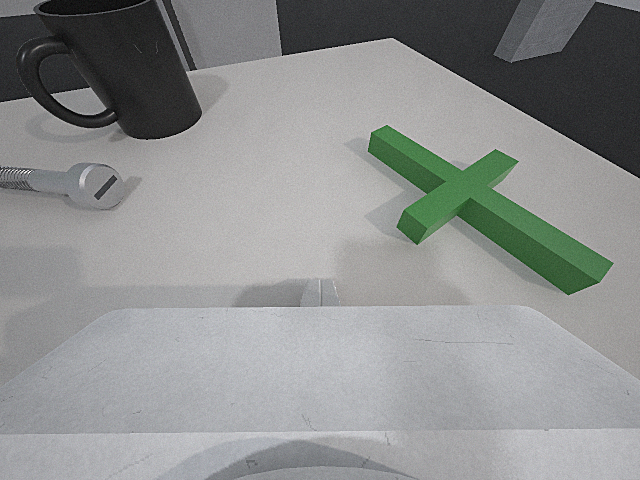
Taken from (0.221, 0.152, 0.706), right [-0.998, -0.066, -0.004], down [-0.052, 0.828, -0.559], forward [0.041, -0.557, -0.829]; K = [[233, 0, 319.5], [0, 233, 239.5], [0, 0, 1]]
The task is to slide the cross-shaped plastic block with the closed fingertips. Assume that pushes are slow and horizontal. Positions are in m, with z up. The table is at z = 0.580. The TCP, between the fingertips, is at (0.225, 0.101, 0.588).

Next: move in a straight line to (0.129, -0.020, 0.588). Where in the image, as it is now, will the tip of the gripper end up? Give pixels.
(447, 152)

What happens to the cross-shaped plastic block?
It slides, and turns clockwise by about 50° (seen from above).

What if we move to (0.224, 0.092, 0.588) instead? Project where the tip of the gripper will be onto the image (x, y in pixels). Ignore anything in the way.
(323, 268)

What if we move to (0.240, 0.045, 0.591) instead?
(303, 202)
